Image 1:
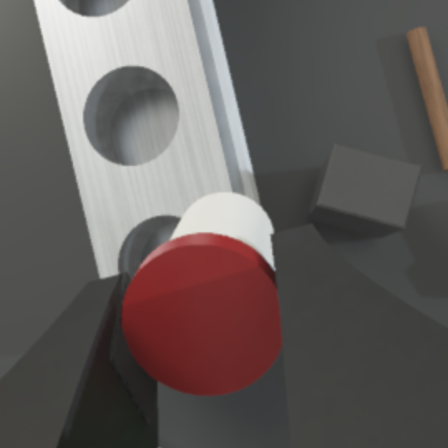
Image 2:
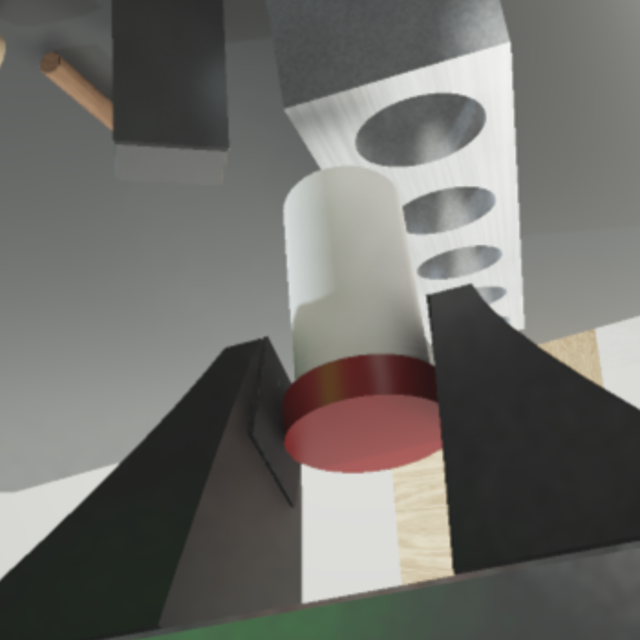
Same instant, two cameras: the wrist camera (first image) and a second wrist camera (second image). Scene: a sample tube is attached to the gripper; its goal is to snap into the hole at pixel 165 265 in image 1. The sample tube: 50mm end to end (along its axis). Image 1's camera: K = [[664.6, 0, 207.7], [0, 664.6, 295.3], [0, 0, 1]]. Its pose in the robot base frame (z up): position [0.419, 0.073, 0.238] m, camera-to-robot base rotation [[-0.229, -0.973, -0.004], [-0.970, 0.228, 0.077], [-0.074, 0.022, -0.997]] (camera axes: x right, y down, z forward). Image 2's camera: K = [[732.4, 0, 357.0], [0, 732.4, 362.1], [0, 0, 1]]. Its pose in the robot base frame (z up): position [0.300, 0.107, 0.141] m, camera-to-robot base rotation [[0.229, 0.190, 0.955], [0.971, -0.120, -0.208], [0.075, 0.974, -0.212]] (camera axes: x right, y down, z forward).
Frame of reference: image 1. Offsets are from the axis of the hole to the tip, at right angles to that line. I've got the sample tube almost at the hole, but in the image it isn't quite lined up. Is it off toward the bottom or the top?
top

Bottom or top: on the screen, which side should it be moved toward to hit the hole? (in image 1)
bottom

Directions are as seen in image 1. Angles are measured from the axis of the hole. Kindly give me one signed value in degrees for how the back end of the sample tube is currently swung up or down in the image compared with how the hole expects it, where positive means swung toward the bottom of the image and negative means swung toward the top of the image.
+18°

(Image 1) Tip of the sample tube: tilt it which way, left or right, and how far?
3° to the right

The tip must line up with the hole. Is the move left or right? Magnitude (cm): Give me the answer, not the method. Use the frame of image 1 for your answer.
Left, 1.68 cm

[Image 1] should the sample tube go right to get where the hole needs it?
no
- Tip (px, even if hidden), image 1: (225, 239)
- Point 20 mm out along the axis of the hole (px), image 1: (145, 264)
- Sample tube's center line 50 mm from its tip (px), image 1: (202, 322)
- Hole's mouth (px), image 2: (420, 133)
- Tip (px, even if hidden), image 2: (342, 206)
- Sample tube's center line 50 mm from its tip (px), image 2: (370, 435)
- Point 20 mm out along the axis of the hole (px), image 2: (440, 228)
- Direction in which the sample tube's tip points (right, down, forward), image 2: [-0.10, -0.84, 0.53]
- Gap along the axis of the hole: 0.96 cm
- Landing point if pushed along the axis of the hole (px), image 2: (334, 162)
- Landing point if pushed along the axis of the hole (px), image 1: (231, 240)

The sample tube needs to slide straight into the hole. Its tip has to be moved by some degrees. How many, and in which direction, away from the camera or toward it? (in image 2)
19 degrees, toward the camera.

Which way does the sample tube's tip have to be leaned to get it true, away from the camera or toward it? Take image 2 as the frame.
Toward

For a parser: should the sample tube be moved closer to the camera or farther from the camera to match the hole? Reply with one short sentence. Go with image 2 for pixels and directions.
It should be moved closer to the camera.

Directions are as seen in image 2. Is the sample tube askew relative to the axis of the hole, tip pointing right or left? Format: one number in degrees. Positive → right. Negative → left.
+1

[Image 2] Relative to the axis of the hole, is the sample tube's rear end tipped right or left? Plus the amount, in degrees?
Left, 1°
